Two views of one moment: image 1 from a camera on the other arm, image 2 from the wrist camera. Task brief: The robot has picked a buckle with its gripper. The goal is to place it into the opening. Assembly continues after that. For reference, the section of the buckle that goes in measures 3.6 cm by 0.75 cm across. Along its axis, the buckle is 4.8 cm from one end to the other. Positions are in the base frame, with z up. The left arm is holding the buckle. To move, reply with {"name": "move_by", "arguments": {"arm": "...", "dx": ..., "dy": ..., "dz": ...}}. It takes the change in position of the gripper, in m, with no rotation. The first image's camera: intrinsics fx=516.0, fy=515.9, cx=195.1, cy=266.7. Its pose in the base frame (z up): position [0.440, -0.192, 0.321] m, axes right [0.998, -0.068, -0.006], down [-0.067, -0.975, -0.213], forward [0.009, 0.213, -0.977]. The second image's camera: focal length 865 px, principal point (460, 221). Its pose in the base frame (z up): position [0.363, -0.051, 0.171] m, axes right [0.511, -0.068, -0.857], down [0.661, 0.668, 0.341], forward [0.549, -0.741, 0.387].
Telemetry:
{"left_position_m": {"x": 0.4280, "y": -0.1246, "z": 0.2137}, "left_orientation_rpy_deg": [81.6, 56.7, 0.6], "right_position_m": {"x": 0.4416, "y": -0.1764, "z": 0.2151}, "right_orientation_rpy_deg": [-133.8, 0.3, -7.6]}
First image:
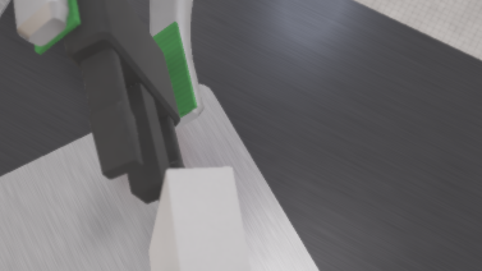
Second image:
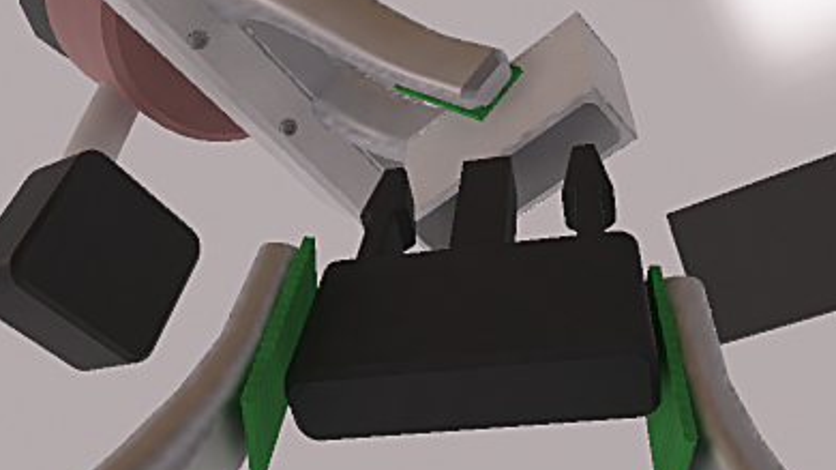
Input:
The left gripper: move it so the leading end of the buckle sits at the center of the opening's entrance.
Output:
{"name": "move_by", "arguments": {"arm": "left", "dx": 0.0060, "dy": -0.0047, "dz": -0.0003}}
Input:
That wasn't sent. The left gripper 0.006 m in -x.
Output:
{"name": "move_by", "arguments": {"arm": "left", "dx": -0.0060, "dy": 0.0000, "dz": 0.0000}}
